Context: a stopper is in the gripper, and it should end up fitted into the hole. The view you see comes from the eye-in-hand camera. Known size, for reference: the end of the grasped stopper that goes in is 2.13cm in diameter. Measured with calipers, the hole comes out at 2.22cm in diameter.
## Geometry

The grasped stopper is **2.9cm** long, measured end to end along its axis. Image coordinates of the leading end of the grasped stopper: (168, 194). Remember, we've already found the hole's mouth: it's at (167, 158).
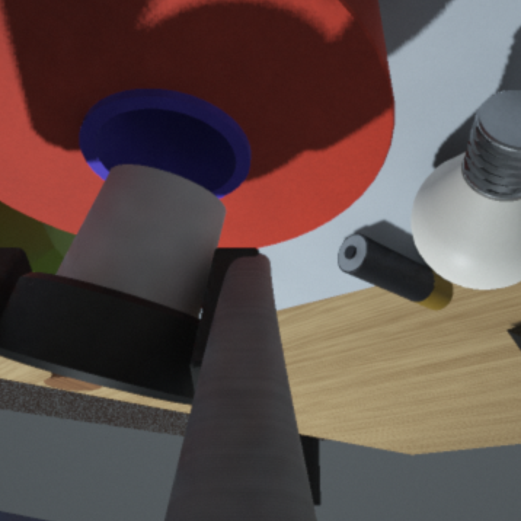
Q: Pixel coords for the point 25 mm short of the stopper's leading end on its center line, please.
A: (110, 348)

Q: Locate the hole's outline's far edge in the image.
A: (161, 195)

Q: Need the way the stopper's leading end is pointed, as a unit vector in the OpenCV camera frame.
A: [0.25, -0.90, 0.35]

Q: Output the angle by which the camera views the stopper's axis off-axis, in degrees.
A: 72°

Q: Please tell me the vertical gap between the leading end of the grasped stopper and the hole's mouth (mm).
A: 4 mm

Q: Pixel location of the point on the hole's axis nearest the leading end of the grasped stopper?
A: (163, 180)

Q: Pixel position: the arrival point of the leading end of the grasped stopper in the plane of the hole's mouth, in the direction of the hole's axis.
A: (172, 172)

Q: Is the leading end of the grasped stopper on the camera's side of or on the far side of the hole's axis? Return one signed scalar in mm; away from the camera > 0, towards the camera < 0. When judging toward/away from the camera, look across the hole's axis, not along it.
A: +4

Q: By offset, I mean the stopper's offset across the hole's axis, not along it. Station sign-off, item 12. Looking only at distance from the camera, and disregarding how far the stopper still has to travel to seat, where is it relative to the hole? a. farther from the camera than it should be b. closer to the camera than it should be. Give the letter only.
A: a

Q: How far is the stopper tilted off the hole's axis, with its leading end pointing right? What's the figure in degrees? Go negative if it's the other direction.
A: +10

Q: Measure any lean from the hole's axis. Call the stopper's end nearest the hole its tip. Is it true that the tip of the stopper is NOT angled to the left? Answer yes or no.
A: yes

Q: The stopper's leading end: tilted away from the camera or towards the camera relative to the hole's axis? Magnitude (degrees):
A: towards, 16°

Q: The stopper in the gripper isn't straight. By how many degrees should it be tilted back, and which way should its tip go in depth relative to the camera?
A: 16°, tip away from the camera

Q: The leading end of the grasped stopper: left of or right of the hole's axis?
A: right

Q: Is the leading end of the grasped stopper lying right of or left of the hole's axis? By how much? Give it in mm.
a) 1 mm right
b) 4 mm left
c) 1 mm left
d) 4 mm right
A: a
